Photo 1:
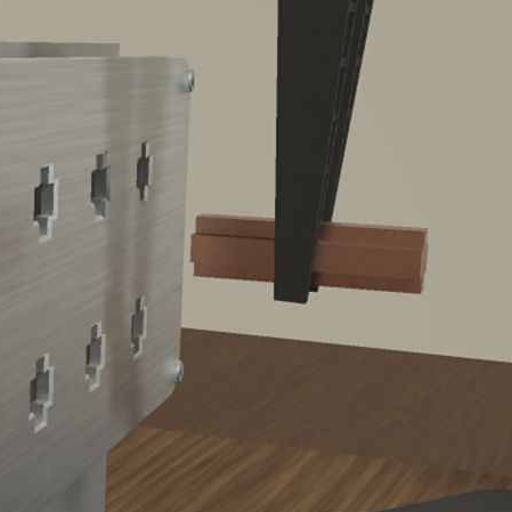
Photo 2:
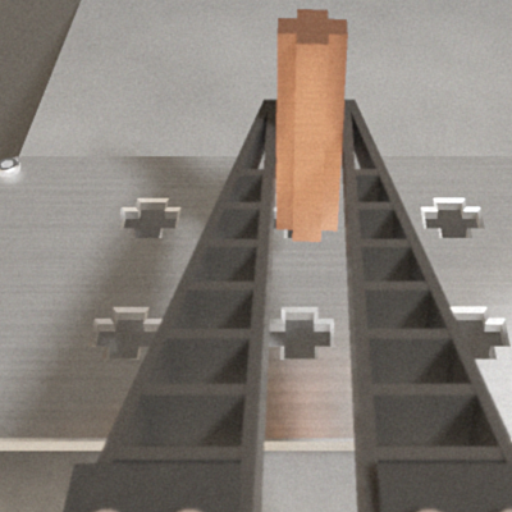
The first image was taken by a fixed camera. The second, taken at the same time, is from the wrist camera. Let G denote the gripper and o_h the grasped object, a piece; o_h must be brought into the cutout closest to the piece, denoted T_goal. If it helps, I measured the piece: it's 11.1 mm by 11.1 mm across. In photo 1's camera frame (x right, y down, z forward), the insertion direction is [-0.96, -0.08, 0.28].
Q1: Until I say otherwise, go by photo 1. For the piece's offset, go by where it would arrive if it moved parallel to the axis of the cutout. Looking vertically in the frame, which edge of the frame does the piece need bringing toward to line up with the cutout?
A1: The top edge
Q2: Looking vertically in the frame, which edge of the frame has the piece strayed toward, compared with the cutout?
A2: The bottom edge
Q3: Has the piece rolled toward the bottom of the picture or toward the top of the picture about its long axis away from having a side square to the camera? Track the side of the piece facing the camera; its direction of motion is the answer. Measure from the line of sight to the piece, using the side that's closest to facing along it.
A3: down
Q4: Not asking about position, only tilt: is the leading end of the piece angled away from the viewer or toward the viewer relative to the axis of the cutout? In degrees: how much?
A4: away, 1°
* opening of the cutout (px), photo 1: (100, 186)
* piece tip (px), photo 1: (198, 244)
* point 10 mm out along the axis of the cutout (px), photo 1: (152, 189)
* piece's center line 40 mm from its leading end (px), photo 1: (418, 260)
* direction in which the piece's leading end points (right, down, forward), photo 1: [-0.95, -0.08, 0.31]
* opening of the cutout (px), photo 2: (299, 332)
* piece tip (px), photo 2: (306, 221)
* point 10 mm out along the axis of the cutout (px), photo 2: (299, 295)
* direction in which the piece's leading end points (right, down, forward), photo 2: [-0.02, 0.80, 0.60]
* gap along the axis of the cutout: 19 mm
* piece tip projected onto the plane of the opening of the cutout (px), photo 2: (306, 295)
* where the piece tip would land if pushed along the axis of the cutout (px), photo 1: (97, 237)
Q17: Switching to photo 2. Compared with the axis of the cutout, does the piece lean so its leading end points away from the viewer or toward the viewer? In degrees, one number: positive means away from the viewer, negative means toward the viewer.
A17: 0
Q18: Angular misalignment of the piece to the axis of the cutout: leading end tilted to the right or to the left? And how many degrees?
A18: left, 1°
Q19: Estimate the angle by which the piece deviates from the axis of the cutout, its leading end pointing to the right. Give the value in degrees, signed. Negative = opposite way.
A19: -1
